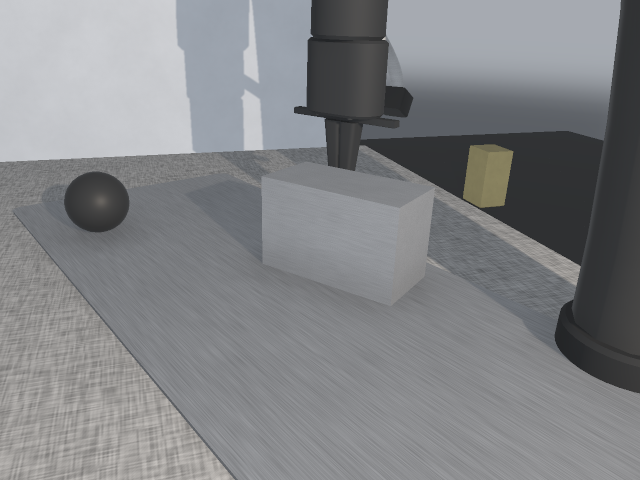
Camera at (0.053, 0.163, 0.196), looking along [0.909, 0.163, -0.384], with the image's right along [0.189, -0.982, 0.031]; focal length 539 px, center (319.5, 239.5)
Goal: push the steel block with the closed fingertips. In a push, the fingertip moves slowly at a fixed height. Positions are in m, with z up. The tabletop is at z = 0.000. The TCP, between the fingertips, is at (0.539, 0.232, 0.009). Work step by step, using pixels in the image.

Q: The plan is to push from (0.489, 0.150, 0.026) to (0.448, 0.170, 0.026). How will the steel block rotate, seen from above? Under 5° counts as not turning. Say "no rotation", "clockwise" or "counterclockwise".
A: Center of mass: (344, 227)
Path: (426, 235) to (400, 251)
Looking along the push, its line passes 0.046 m left of the center of mass.
Pushing on the left turns it clockwise.
Answer: clockwise
